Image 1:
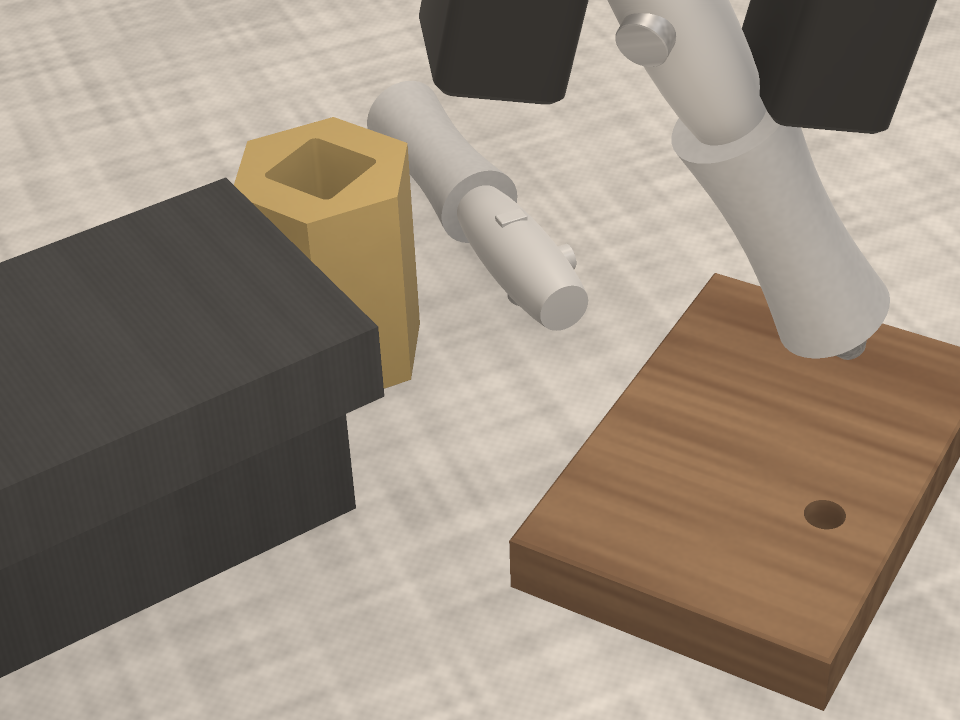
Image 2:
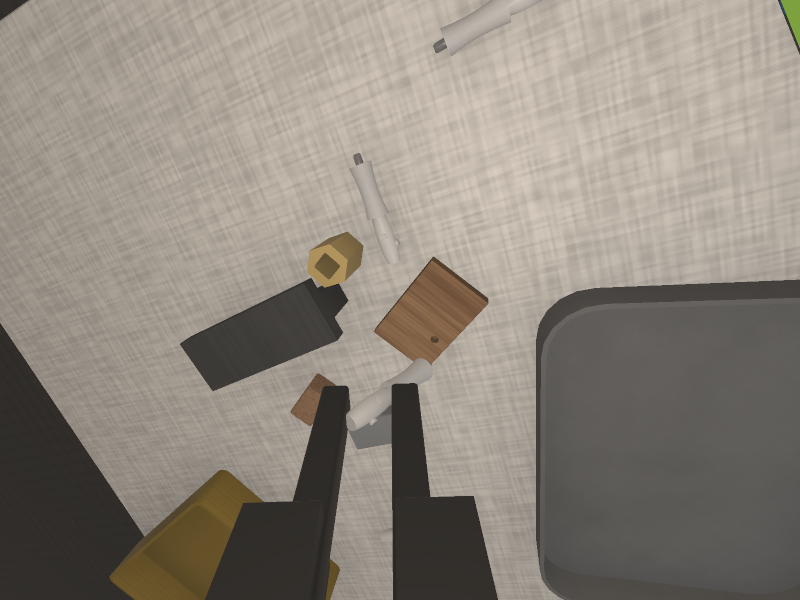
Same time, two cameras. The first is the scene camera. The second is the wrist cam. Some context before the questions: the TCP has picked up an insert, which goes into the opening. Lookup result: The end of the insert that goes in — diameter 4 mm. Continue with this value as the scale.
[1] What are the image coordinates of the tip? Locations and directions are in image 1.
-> (851, 348)
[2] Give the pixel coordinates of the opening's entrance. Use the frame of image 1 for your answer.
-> (824, 514)
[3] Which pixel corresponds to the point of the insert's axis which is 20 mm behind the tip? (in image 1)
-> (777, 207)
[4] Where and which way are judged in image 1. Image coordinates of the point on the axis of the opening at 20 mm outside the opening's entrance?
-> (842, 373)
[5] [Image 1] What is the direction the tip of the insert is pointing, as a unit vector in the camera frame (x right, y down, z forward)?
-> [0.47, 0.65, 0.60]
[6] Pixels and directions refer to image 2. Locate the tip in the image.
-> (429, 364)
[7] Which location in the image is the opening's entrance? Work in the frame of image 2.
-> (434, 339)
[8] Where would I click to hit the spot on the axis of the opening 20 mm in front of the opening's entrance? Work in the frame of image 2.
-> (429, 357)
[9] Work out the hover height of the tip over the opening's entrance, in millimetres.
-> 24
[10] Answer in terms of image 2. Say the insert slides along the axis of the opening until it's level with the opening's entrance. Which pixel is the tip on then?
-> (434, 341)
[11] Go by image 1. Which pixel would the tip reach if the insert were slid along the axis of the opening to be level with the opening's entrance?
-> (829, 523)
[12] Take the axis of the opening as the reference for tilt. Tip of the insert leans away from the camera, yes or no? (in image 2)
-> No
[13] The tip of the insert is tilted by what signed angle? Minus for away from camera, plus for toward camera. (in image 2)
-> +5°
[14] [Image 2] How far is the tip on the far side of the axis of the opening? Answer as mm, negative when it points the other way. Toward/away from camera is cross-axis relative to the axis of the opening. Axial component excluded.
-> 1
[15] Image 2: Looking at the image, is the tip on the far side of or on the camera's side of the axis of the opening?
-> Far side
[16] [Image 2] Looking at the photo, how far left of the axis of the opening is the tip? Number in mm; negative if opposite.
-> 0
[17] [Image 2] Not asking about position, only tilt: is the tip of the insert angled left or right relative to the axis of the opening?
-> Right
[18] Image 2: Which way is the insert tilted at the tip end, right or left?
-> Right
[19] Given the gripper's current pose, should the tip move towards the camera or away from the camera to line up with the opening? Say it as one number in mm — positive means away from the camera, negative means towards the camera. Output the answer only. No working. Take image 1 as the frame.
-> 1
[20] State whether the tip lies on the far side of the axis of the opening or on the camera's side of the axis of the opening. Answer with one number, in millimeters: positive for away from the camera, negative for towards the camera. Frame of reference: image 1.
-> -1
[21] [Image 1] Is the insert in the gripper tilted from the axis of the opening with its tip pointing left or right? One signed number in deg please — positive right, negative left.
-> 25
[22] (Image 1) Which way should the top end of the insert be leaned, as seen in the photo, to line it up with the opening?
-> Right
